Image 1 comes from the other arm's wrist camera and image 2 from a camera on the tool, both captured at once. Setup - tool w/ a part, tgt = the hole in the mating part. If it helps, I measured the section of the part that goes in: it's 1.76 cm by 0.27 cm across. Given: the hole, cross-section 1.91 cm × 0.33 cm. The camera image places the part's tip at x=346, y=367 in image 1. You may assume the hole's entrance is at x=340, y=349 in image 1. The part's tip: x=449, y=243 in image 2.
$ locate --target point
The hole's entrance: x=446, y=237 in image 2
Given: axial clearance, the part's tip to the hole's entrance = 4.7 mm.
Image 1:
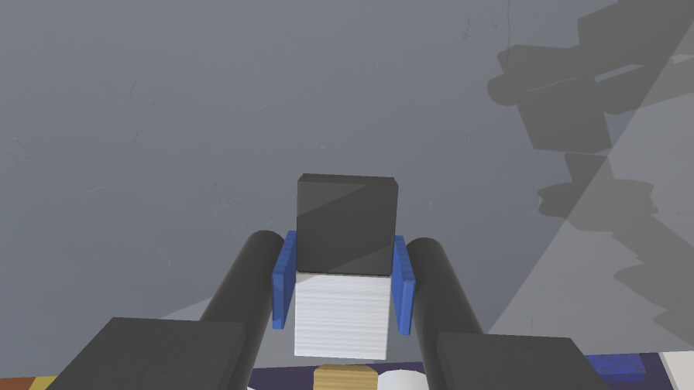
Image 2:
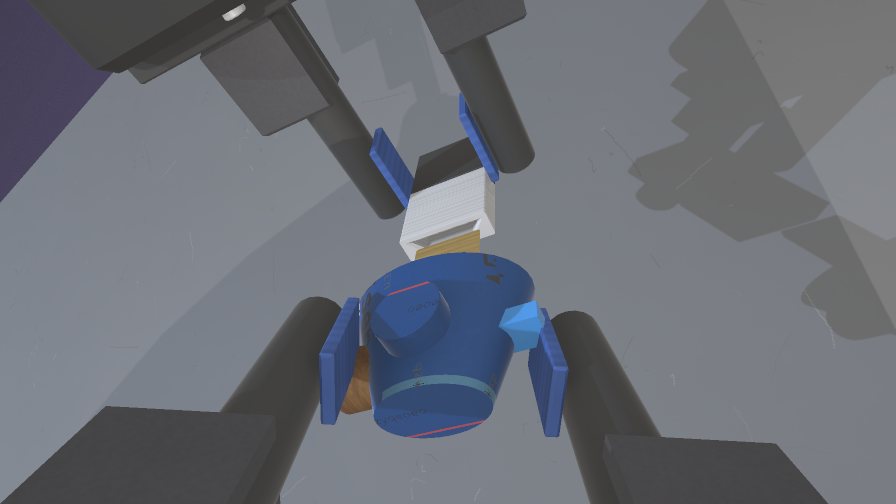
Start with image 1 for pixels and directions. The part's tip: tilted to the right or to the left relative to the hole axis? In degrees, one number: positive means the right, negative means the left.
0
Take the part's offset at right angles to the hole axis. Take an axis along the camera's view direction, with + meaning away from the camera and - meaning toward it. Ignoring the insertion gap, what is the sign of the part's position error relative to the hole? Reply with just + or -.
-
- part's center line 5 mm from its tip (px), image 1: x=345, y=383
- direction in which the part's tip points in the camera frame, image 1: [0.04, -0.98, -0.22]
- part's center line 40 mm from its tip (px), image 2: x=436, y=369
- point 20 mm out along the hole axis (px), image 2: x=440, y=289
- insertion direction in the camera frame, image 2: [0.07, -0.62, 0.78]
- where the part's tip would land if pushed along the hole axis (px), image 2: x=451, y=232
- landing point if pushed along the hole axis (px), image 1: x=347, y=352
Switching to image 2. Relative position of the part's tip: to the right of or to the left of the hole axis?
right
